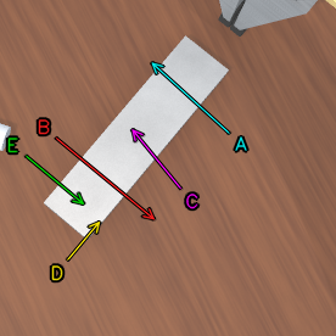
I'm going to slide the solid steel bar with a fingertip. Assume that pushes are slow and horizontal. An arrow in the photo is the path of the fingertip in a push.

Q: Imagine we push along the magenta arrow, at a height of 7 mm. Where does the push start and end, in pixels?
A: From [180, 188] to [132, 130]

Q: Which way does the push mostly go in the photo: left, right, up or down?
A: up

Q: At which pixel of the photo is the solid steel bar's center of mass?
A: [136, 137]

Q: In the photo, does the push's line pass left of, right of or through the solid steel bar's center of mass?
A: Through it

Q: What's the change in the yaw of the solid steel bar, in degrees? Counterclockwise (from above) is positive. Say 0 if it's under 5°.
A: 0
